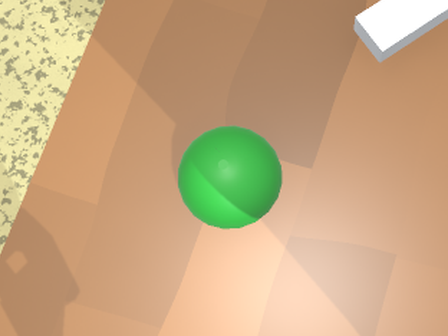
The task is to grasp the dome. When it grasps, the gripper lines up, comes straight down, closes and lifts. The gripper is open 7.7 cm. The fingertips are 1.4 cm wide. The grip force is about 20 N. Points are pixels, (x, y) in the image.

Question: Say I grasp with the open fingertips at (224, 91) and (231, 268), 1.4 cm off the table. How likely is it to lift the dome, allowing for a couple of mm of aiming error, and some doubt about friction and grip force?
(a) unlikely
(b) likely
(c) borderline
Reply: c
